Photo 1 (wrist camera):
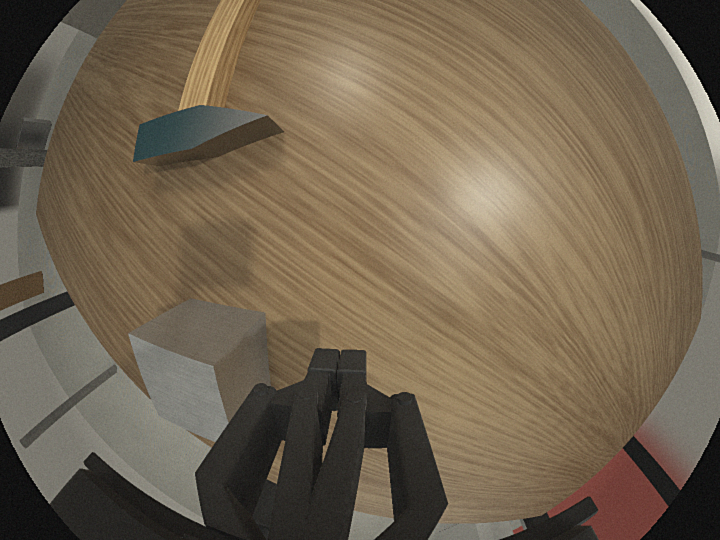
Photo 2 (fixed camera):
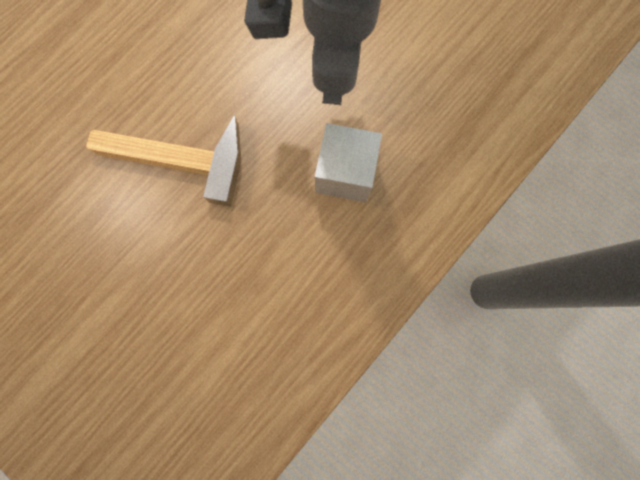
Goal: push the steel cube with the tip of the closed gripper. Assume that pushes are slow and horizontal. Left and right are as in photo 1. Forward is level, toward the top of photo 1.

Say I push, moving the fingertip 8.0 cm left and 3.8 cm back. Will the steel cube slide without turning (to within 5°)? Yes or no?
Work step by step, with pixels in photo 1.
The push goes from (341, 370) to (210, 404).
In photo 1, it goes mostly left.
The center of mass is at (206, 367). Projected to the push's height, it's at (193, 381).
The push's line passes below the center of mass.
Pushing left, below the center of mass, turns it clockwise.
Answer: No

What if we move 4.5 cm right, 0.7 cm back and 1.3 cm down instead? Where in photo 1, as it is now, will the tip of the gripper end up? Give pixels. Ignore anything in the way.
(433, 364)

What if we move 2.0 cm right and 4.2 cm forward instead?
(393, 276)

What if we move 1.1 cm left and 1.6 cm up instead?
(308, 391)

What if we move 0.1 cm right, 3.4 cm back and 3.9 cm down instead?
(351, 377)

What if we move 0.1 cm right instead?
(344, 370)

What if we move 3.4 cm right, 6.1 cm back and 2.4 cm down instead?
(401, 422)

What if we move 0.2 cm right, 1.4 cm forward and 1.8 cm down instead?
(347, 324)
